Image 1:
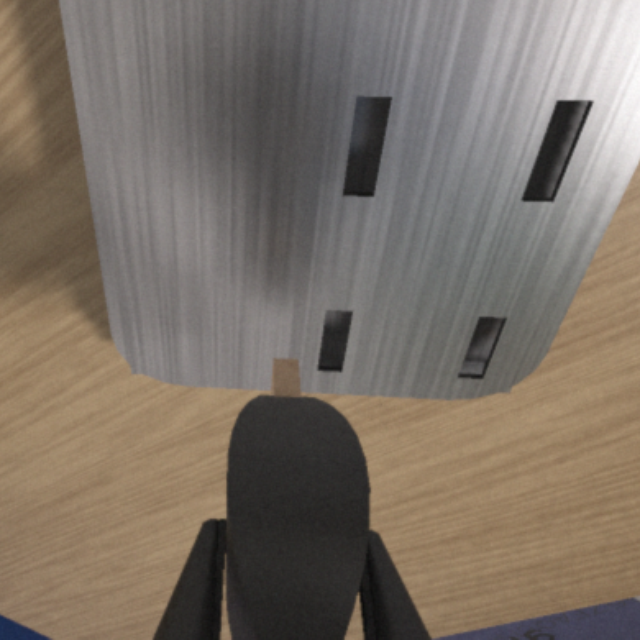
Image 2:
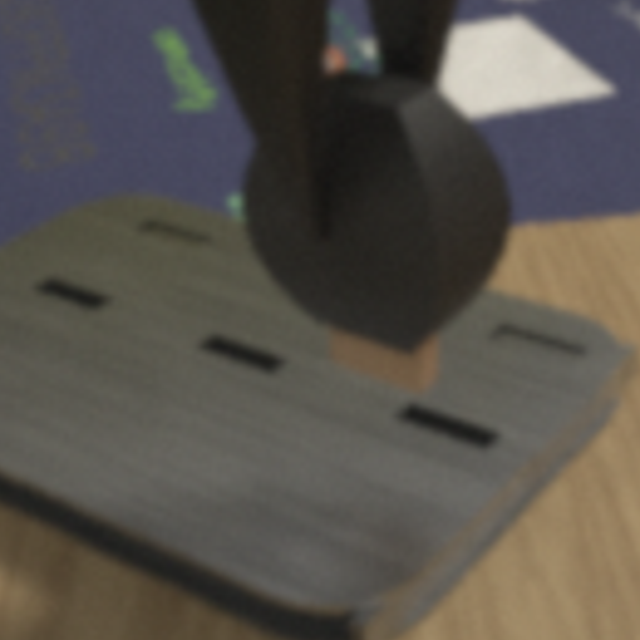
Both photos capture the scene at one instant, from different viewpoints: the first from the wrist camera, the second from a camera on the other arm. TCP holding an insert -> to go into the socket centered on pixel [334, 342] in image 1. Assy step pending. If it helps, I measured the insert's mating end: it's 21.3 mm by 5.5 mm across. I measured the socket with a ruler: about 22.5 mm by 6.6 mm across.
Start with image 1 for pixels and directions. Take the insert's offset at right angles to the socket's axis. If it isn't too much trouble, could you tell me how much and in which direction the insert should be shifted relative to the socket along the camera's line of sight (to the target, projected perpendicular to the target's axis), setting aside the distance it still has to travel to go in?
6.4 mm away from the camera
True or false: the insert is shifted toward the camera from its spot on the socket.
True
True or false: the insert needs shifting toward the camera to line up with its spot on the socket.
False
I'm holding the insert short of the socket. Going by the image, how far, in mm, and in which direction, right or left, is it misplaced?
13.0 mm, left
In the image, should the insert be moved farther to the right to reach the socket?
Yes
